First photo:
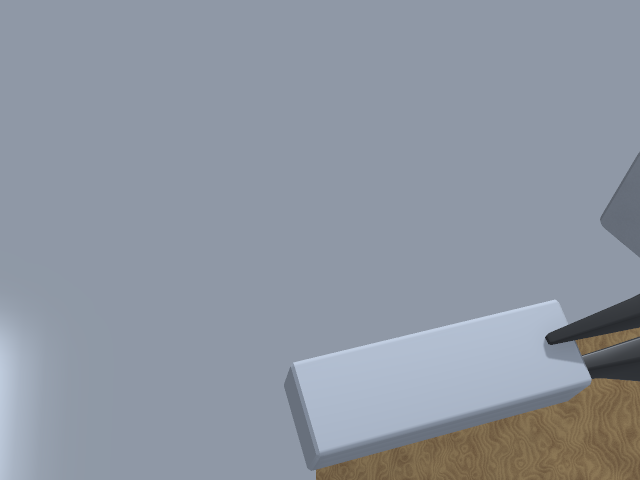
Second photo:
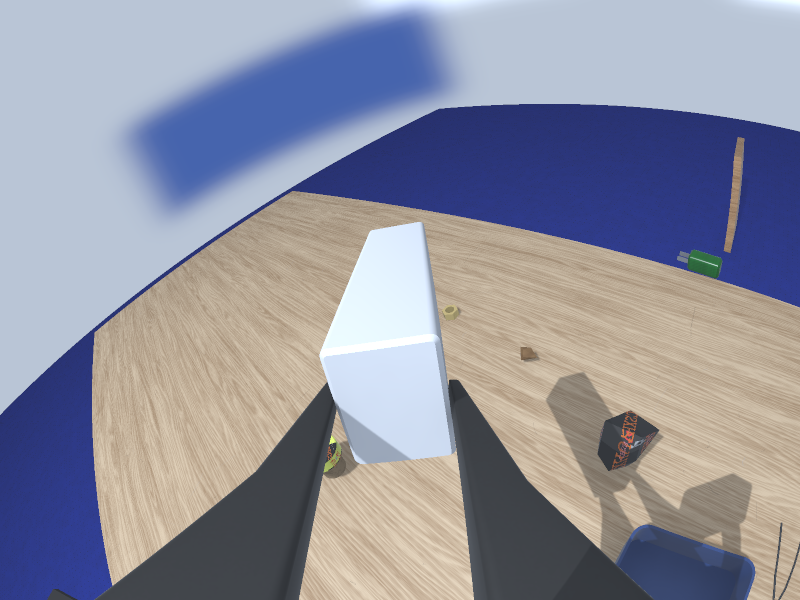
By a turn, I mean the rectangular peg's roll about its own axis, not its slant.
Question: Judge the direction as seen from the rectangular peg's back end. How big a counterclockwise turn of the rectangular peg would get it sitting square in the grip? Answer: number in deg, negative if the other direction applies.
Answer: -12
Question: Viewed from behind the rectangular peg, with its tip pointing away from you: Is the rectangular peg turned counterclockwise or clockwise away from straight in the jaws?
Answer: Counterclockwise
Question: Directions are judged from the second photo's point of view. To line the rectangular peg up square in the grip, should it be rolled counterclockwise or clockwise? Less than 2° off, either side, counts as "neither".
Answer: Clockwise
